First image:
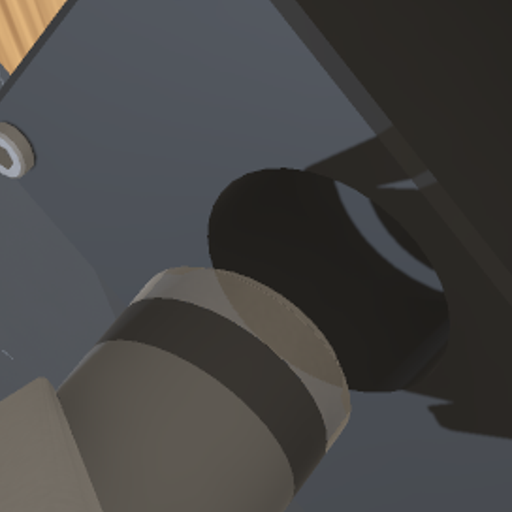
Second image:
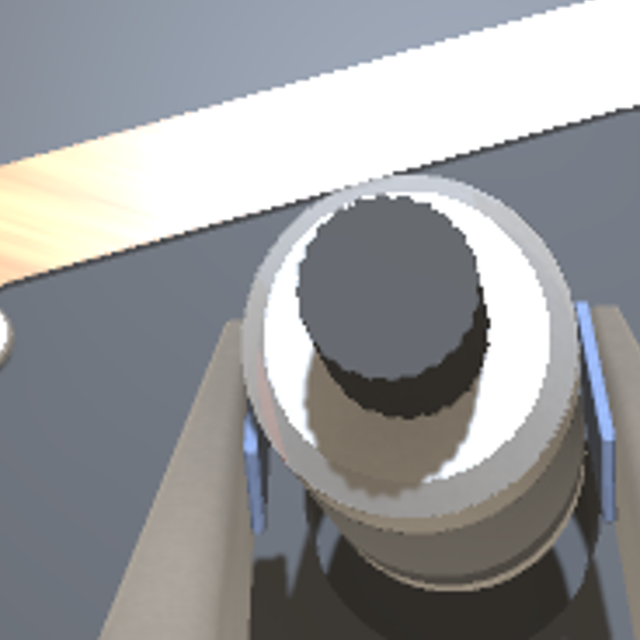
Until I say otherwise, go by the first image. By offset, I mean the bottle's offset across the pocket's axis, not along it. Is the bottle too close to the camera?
No.
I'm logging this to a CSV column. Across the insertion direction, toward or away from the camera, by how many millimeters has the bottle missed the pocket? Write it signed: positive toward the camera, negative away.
-2.1
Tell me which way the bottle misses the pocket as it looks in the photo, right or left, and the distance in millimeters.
Left, 1.2 millimeters
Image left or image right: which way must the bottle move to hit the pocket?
Image right
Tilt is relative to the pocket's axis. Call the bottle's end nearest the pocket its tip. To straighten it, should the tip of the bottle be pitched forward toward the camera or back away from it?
The tip should be pitched back away from the camera.
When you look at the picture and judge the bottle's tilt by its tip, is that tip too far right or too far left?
The tip is too far left.
